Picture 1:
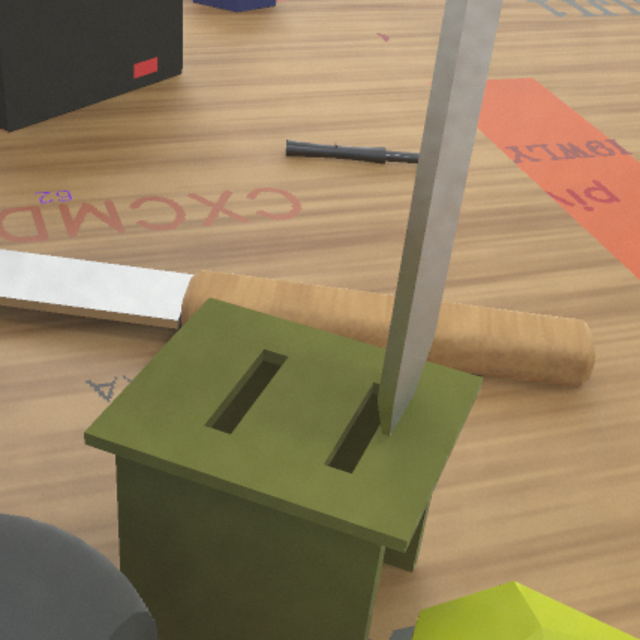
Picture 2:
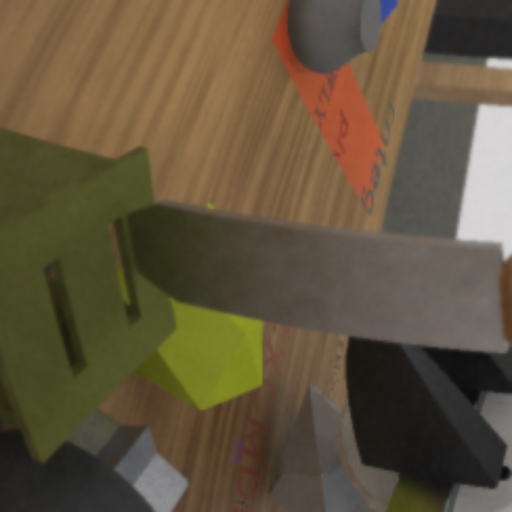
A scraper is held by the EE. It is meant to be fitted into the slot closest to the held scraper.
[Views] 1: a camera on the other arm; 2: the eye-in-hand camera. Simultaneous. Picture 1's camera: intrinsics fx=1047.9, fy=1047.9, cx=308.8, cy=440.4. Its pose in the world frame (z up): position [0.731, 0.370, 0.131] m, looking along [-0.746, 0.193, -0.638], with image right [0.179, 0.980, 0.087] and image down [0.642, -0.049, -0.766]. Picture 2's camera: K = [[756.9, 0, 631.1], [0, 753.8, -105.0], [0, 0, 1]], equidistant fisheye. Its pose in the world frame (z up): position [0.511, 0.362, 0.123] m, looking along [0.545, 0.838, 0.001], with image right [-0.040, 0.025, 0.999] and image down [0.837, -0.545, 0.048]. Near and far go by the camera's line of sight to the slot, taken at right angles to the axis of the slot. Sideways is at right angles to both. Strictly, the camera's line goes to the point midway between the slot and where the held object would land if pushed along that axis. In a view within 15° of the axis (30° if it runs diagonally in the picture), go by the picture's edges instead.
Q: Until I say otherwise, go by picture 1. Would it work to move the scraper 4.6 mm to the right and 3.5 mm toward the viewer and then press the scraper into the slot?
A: Not yet. That move goes the wrong way. Swing the scraper's tail end 2 degrees toward the viewer, pivoting on its tip. Move the scraper 4.6 mm to the left and 3.5 mm toward the viewer. Then push it straight in.
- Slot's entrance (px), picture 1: [363, 425]
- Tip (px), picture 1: [398, 413]
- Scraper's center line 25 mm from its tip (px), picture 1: [428, 256]
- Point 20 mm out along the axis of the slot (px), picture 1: [382, 304]
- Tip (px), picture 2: [133, 243]
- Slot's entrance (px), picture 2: [124, 273]
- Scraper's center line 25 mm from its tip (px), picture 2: [254, 269]
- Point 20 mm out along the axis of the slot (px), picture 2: [220, 300]
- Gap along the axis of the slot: 0.4 mm
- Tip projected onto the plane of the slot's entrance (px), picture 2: [132, 242]
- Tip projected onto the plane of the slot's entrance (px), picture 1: [398, 415]
